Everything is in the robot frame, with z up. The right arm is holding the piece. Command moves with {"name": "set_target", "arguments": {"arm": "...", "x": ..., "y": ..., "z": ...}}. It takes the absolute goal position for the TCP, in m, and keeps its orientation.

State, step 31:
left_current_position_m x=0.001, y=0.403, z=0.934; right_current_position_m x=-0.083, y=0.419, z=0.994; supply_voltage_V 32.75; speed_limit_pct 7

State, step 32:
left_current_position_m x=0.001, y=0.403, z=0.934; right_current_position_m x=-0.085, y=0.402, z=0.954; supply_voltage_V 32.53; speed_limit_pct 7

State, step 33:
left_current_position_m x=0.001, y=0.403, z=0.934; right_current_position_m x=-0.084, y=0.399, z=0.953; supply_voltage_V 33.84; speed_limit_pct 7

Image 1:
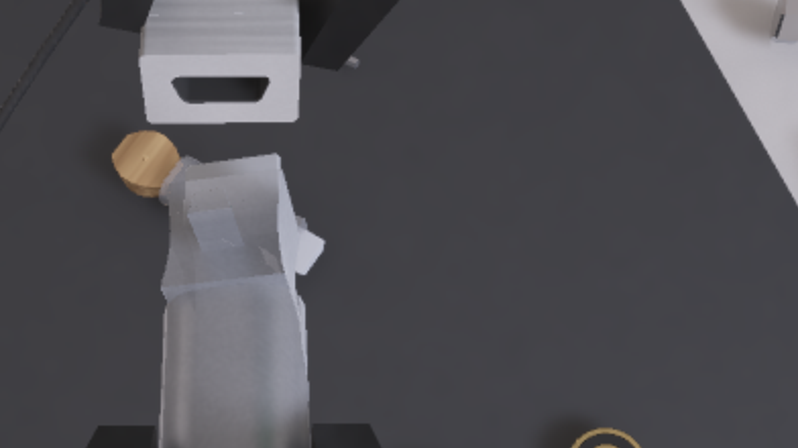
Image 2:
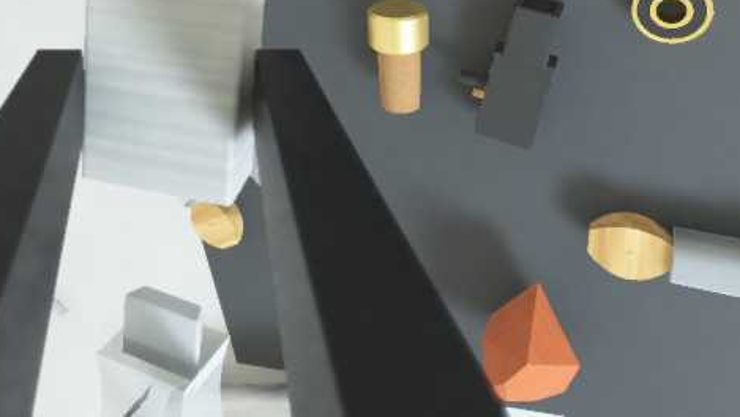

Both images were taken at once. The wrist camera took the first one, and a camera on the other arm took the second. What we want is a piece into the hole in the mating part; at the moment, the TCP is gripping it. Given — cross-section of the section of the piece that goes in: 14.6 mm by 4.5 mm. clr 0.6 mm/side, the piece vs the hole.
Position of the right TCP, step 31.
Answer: x=-0.083, y=0.419, z=0.994
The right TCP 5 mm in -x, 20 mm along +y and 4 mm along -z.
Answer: {"name": "set_target", "arguments": {"arm": "right", "x": -0.089, "y": 0.419, "z": 0.949}}
